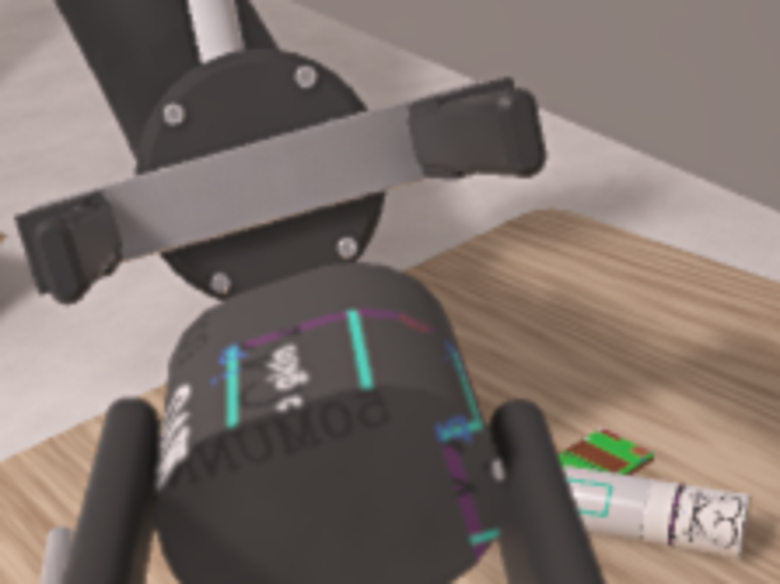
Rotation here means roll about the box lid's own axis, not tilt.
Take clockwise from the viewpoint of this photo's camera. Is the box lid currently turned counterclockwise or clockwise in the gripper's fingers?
counterclockwise
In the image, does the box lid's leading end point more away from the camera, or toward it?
away
